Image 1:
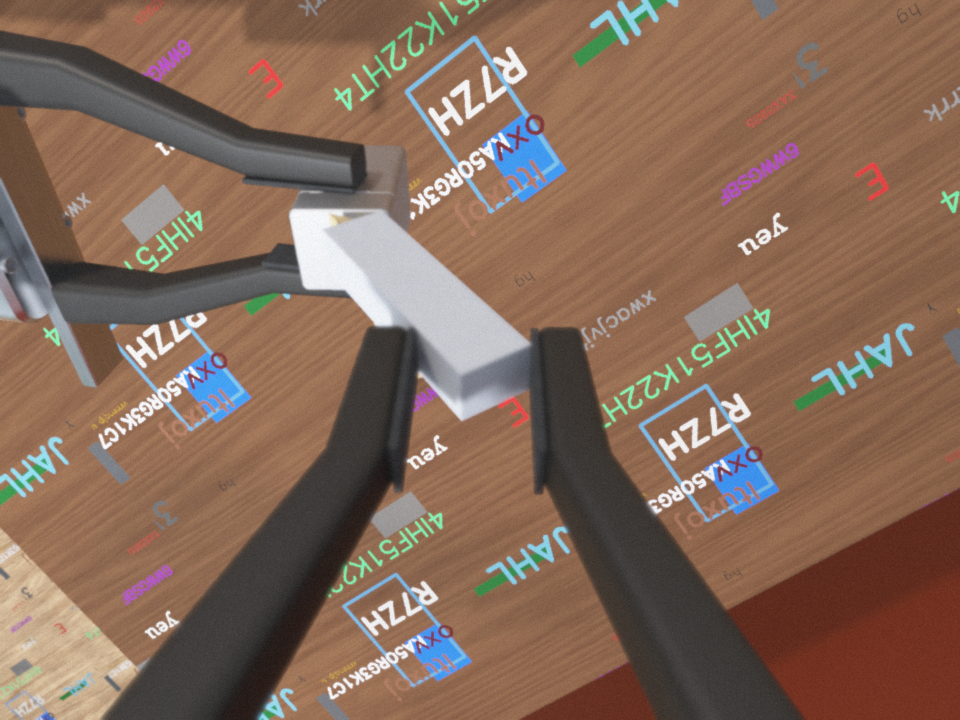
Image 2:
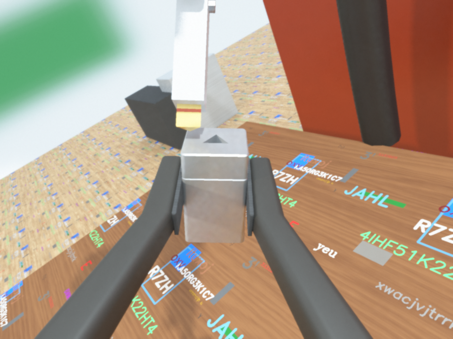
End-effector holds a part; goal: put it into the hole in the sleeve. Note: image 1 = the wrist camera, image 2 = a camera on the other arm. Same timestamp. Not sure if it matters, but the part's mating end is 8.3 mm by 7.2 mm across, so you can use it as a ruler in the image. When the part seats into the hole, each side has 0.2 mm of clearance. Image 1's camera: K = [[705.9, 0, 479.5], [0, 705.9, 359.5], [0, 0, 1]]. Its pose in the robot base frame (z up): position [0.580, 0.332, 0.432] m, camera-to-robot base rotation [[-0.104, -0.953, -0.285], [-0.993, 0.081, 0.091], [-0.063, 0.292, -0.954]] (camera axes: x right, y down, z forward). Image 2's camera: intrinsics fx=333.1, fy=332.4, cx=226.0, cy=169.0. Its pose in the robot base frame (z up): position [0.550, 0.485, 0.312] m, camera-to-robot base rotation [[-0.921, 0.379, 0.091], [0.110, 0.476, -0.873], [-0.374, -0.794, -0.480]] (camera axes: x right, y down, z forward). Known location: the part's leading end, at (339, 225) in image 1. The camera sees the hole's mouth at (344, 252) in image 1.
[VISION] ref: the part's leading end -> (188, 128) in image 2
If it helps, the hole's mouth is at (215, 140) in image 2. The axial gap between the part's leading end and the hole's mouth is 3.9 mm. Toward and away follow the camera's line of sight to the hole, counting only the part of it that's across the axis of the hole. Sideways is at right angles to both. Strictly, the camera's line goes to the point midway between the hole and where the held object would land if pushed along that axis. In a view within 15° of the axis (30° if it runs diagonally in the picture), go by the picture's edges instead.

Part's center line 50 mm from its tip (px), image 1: (455, 341)
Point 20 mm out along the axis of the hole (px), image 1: (329, 300)
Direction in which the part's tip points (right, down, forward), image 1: [-0.55, -0.54, 0.63]
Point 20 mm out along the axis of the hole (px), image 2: (215, 83)
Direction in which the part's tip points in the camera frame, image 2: [-0.03, 0.99, -0.10]
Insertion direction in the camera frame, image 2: [-0.02, 0.88, 0.48]
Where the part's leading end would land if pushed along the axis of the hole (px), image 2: (189, 138)
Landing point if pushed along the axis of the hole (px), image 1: (342, 217)
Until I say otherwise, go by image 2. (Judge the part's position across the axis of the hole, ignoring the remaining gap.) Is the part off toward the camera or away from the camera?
away from the camera
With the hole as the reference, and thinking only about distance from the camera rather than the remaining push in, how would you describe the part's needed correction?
Closer to the camera
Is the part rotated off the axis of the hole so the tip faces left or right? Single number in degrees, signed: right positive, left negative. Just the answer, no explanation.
-3
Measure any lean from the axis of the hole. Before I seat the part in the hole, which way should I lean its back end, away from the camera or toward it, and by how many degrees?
Toward the camera, by 34 degrees.
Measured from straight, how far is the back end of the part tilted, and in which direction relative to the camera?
34°, away from the camera
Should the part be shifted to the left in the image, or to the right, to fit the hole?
It should be shifted to the right.
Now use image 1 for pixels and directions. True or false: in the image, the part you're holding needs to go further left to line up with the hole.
False
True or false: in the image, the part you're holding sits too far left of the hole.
True
